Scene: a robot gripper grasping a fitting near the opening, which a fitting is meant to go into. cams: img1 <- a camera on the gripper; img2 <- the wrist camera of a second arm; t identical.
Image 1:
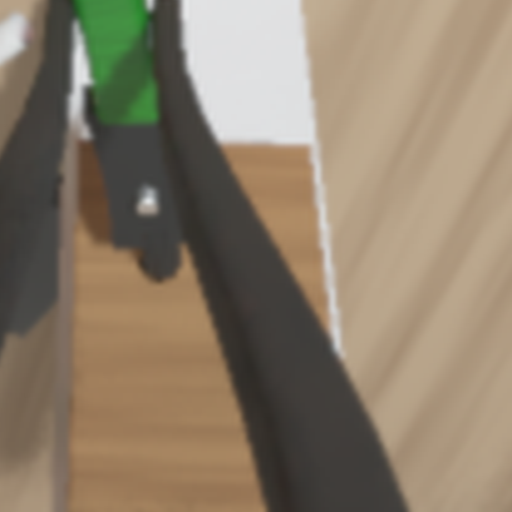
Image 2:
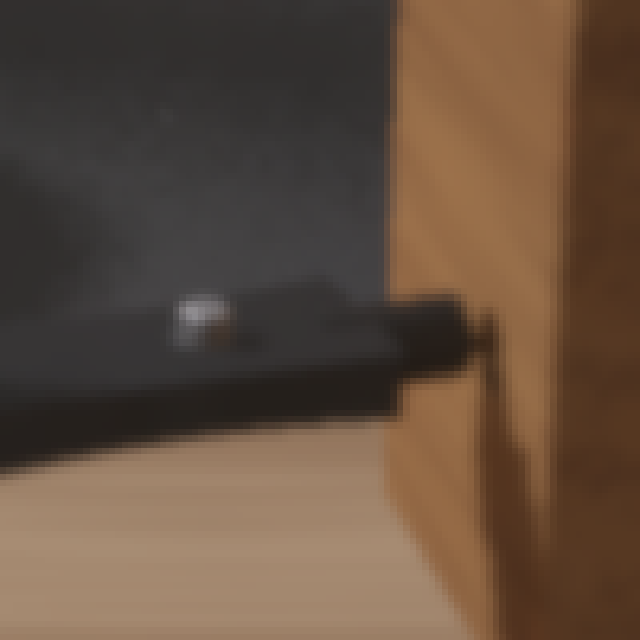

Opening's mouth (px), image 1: (158, 264)
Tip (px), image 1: (163, 262)
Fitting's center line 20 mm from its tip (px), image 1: (143, 163)
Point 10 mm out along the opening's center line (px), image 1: (160, 214)
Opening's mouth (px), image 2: (490, 353)
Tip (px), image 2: (458, 334)
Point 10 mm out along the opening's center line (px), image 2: (329, 368)
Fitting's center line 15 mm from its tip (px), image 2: (226, 366)
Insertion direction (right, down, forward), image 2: [0.96, -0.14, 0.25]
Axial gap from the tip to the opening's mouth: 2 mm
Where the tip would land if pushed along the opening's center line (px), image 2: (488, 331)
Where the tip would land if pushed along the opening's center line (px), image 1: (163, 272)
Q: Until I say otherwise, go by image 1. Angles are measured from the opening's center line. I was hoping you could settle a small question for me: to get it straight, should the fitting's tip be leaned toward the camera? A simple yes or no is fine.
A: Yes
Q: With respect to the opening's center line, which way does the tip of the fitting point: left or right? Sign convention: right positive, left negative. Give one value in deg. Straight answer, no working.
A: 8
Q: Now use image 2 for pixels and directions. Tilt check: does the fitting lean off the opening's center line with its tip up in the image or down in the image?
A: Up
